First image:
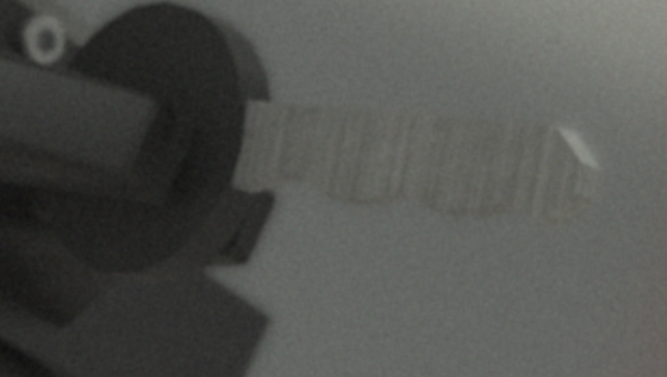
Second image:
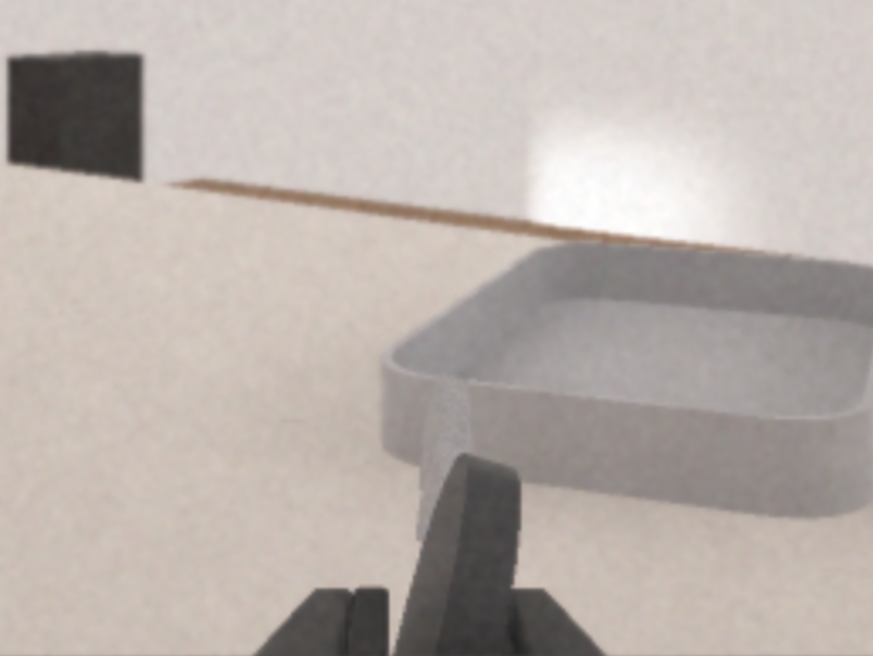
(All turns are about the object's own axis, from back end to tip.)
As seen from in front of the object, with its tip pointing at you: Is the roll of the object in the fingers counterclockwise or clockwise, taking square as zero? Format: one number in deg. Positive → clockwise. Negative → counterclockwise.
-16
